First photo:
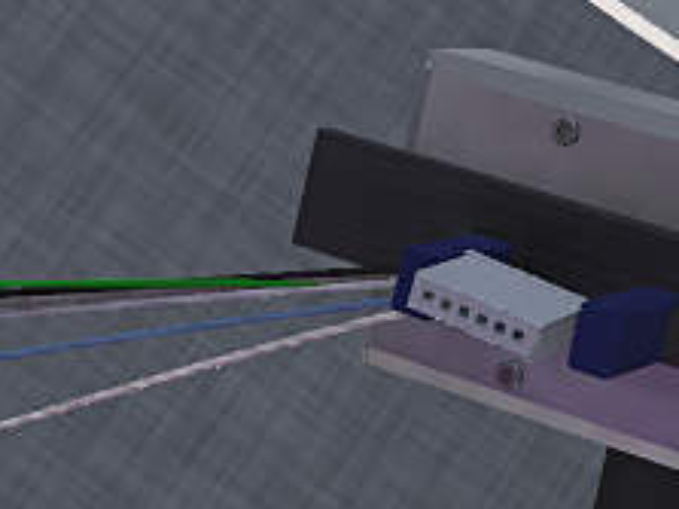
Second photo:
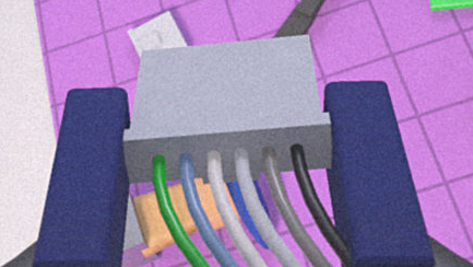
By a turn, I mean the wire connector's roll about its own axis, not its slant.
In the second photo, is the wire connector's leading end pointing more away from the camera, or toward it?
Away
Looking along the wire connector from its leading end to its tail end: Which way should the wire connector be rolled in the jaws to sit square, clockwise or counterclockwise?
Counterclockwise
